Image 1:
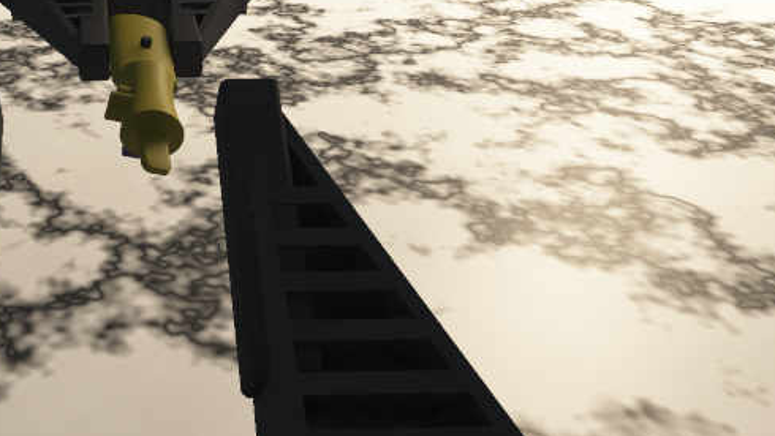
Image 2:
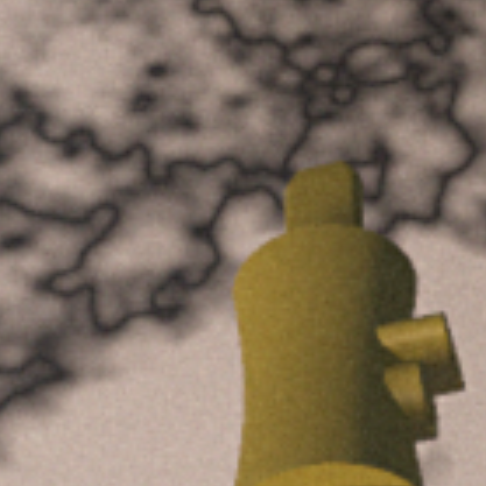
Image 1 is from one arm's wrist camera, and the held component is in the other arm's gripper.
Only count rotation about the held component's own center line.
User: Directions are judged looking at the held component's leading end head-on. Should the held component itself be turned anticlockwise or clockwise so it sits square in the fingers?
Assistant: anticlockwise

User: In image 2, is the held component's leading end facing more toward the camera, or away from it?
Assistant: away

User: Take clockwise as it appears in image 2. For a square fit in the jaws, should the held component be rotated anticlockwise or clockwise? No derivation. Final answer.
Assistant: clockwise

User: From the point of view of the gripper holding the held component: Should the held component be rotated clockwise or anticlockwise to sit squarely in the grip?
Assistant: clockwise

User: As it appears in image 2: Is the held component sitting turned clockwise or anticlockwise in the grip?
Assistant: anticlockwise
